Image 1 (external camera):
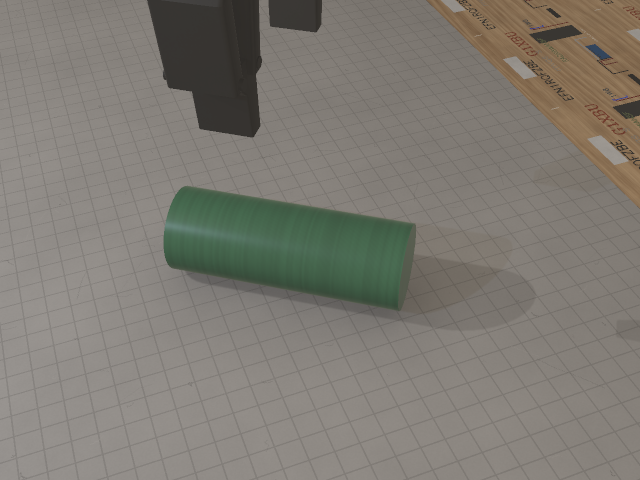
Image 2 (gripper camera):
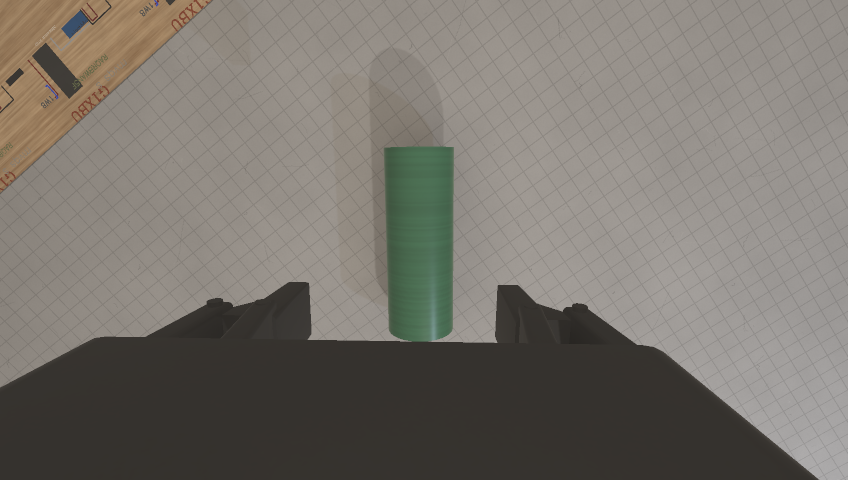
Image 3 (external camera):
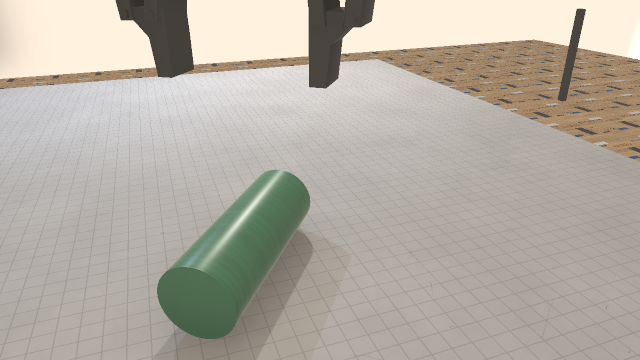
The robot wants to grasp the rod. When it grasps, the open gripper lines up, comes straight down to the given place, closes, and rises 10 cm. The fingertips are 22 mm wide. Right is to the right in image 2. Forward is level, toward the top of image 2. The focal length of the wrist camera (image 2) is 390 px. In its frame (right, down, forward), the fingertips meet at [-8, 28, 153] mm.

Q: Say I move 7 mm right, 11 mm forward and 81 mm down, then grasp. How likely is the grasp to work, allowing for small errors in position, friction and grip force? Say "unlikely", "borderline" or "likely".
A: borderline

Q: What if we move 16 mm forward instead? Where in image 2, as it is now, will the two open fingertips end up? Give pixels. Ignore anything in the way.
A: [308, 269] and [497, 271]

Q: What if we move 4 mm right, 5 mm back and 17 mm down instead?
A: [331, 305] and [497, 307]

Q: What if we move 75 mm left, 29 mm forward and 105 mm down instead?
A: [241, 205] and [354, 206]

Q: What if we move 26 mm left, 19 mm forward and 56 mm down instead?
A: [290, 235] and [429, 237]
